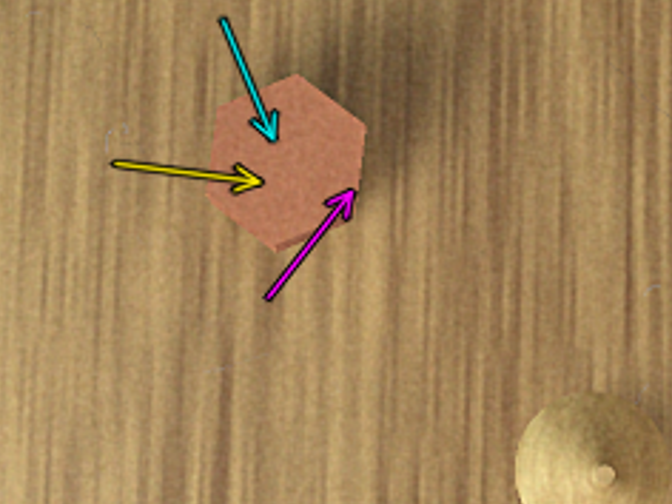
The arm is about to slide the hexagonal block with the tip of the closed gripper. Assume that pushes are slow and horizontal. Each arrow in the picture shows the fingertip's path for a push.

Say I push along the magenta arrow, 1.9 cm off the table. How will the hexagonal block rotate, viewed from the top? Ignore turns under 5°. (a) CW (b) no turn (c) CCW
c
